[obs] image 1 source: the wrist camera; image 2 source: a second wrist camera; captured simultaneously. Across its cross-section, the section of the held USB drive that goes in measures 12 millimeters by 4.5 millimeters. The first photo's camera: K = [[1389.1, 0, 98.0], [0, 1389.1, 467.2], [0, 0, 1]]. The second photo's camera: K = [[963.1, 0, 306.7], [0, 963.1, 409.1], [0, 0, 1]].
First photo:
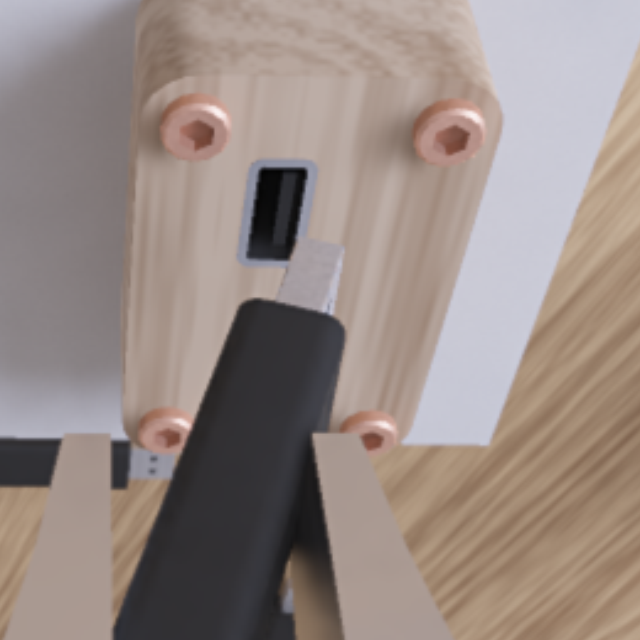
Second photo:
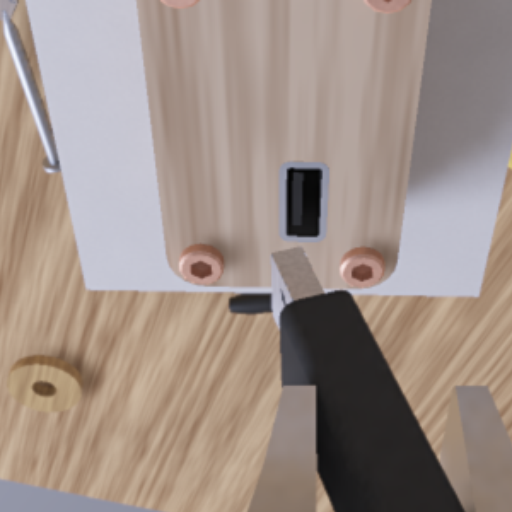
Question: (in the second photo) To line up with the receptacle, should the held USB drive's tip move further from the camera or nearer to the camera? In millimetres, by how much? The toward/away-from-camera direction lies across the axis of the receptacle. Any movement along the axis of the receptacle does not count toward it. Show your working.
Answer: The second photo: tip at [286, 281], receptacle at [303, 203]
The first photo: tip at [314, 286], receptacle at [276, 215]
Let g be the gap along the axis, d the offset away from the second photo's camera, and s the offset to the right in the second photo
s ≈ -2.3 mm
In the second photo it looks 10.6 mm out along the axis: 0.62 g + 0.78 d + 0.01 s = 10.6
In the first photo it looks 7.3 mm out along the axis: 0.66 g - 0.74 d - 0.16 s = 7.3
Solving: g = 13.6 mm, d = 2.8 mm
Final answer: Nearer, 2.8 mm
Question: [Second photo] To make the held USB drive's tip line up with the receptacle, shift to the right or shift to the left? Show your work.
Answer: Tip at [286, 281], receptacle at [303, 203]
Gap along the axis ≈ 13.6 mm
Pushed straight in, it lands at [287, 217]
Its miss has a component of 15.5 px to the left
Scale that way ≈ 6.8 px/mm
Offset = 15.5 / 6.8 = 2.3 mm
Final answer: Right
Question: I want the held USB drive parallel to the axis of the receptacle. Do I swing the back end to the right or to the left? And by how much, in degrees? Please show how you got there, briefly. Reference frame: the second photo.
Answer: Tip at [286, 281]
30 mm back along its center line: [363, 444]
If it were straight, that would be at [283, 454]
The difference has a component of 80.0 px to the right
At about 8.33 px/mm, that's 80.0 / 8.33 = 9.6 mm
Its back end leans asin(9.6 / 30) = 19° that way, so its tip points to the left
Final answer: Left, 19 degrees
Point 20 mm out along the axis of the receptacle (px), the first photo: [293, 353]
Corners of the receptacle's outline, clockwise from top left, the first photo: [258, 166], [309, 167], [292, 260], [245, 259]
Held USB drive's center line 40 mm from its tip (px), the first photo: [200, 615]
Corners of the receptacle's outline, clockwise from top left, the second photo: [286, 167], [322, 168], [319, 237], [285, 236]
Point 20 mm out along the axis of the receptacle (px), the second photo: [303, 299]
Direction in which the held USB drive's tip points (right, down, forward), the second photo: [-0.32, -0.74, 0.60]
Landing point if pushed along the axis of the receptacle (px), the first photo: [301, 195]
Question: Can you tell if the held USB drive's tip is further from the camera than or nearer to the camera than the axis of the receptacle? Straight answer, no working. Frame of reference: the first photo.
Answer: Nearer
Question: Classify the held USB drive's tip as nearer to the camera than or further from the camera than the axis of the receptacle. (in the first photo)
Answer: Nearer
